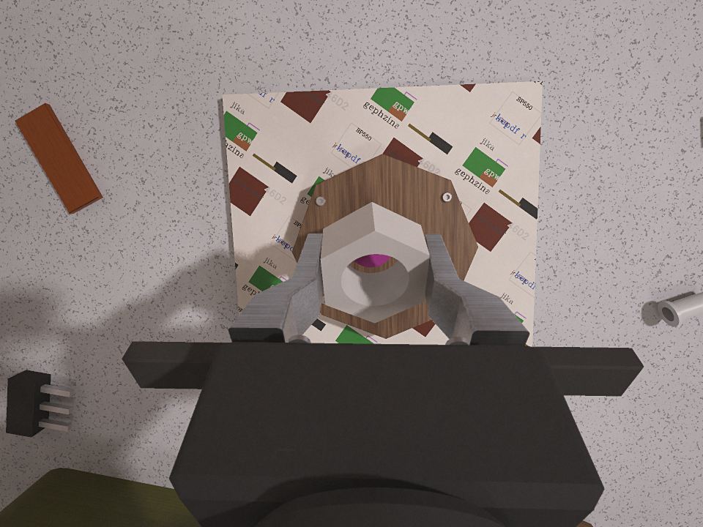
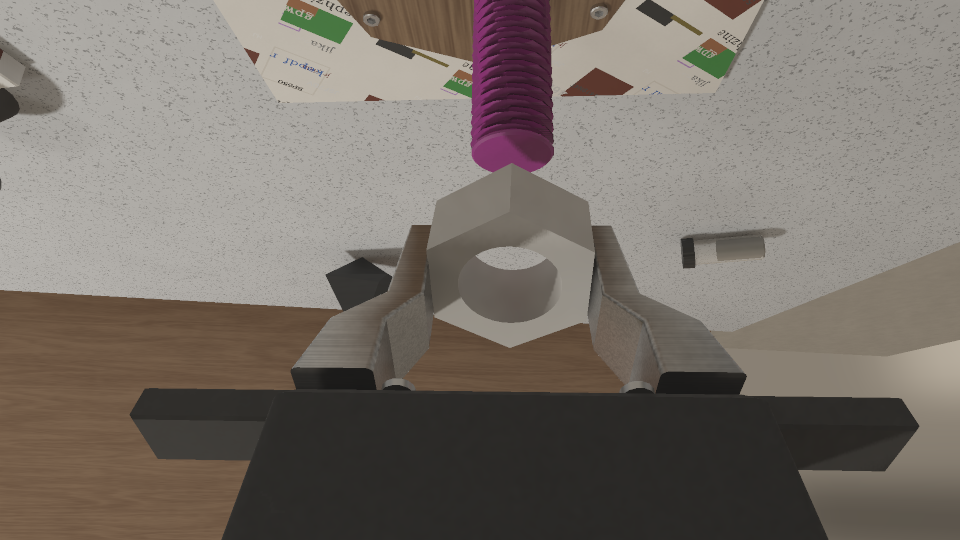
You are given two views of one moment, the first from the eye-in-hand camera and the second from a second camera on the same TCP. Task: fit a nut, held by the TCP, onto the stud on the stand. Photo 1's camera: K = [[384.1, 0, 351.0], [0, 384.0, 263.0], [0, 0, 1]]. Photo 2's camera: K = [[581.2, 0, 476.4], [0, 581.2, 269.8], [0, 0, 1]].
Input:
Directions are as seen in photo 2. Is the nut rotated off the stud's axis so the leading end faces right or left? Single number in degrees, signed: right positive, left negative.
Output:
1

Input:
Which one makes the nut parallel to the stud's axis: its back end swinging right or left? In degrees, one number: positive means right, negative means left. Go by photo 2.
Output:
1

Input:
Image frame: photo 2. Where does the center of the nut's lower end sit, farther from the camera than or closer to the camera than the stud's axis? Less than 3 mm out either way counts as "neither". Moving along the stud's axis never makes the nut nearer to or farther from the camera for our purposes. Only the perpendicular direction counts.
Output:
neither

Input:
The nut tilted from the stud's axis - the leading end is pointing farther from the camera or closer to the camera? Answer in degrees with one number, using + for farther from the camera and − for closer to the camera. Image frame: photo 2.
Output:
29

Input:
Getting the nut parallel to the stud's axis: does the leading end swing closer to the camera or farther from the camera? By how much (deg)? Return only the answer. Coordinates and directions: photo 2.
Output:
29° closer
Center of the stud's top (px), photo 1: [370, 243]
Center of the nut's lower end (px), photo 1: [372, 249]
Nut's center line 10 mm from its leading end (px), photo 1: [373, 267]
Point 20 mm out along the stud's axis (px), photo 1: [371, 249]
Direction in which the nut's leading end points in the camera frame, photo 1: [-0.01, -0.61, 0.79]
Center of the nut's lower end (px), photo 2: [511, 234]
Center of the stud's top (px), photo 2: [512, 156]
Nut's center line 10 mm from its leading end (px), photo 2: [510, 264]
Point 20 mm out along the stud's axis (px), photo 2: [512, 235]
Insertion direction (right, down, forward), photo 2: [0.02, -0.94, 0.33]
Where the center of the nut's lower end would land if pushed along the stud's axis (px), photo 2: [511, 155]
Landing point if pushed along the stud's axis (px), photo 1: [371, 243]

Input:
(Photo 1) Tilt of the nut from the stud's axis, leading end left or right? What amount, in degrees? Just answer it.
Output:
2° left

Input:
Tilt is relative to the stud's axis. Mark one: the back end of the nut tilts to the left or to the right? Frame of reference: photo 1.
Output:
right
